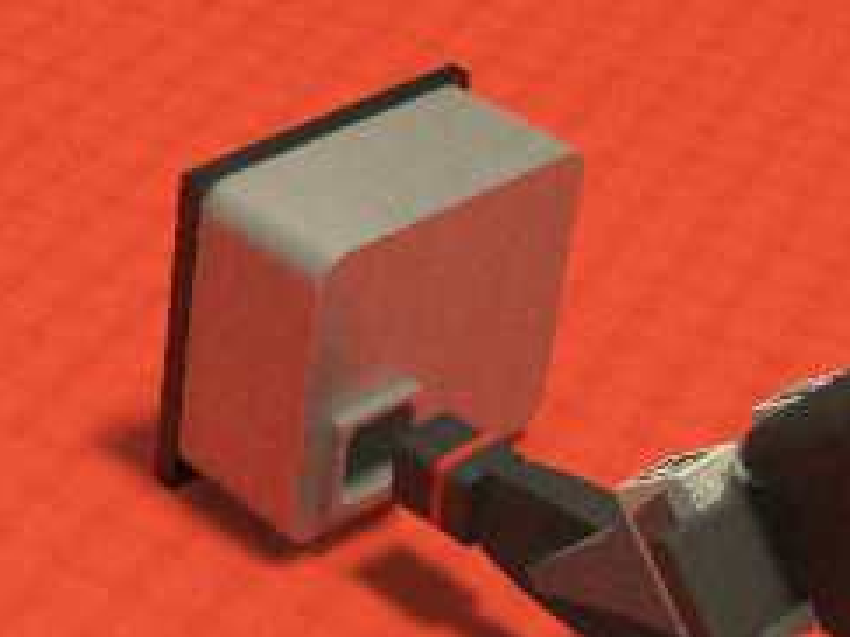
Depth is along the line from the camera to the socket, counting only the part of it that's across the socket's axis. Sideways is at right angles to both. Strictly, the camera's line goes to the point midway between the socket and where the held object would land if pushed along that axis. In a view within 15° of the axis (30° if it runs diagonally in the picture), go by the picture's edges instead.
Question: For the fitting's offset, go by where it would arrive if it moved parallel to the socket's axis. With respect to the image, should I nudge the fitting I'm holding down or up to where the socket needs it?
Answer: down

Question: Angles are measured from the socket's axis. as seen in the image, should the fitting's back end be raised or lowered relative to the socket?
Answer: it should be lowered.

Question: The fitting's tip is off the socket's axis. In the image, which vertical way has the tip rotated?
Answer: Down

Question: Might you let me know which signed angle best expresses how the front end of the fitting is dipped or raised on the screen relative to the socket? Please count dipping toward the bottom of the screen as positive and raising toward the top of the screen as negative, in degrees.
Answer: +2°

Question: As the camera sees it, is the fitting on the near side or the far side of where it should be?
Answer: the near side

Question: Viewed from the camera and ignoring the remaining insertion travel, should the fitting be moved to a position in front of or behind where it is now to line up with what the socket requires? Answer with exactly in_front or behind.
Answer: behind
